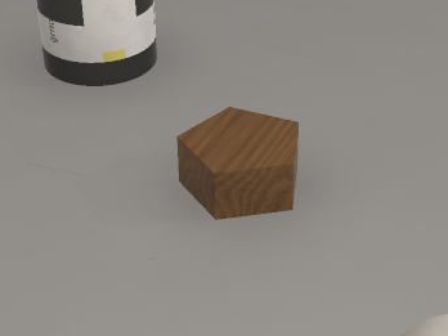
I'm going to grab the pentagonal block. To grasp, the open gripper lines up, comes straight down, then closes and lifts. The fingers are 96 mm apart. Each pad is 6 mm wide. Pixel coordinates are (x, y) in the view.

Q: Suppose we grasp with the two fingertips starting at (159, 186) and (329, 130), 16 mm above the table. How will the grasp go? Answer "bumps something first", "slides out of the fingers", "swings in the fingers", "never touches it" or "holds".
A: holds
